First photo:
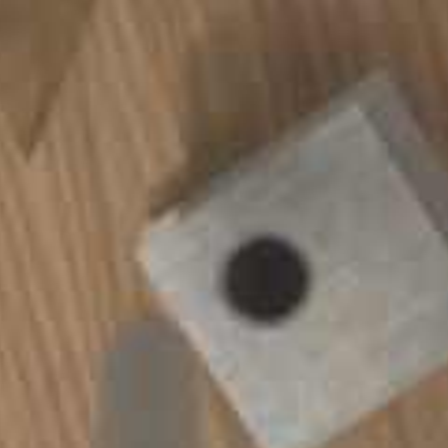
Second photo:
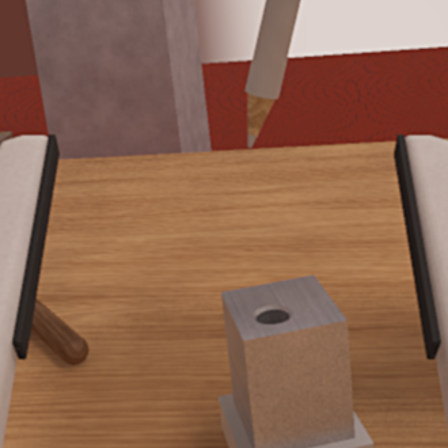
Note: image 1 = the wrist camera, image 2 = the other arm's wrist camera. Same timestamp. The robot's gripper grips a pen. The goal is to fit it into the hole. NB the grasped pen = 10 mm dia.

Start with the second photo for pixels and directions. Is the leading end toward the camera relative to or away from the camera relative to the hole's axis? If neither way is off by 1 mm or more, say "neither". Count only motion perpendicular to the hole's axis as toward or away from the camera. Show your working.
Leading end at (249,147), hole at (272,314)
Gap along the axis ≈ 59.4 mm
Pushed straight in, it lands at (267,324)
Its miss has a component of 9.9 px toward the camera
Scale that way ≈ 1.51 px/mm
Offset = 9.9 / 1.51 = 6.6 mm
Answer: toward
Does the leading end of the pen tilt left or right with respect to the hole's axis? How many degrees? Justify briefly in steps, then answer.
Leading end at (249,147)
30 mm back along its center line: (272,49)
If it were straight, that would be at (239,48)
The difference has a component of 32.1 px right
At about 3.47 px/mm, that's 32.1 / 3.47 = 9.3 mm
Its rear end leans asin(9.3 / 30) = 18° that way, so its leading end points left
Answer: left, 18 degrees
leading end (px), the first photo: (149,309)
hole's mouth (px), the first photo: (264,279)
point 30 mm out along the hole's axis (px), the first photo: (241,291)
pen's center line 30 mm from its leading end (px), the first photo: (149,416)
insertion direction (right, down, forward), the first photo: [0.15, -0.25, 0.96]
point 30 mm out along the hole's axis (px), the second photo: (264,229)
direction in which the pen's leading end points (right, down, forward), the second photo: [-0.21, 0.94, 0.26]
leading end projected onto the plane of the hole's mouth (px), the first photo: (214,282)
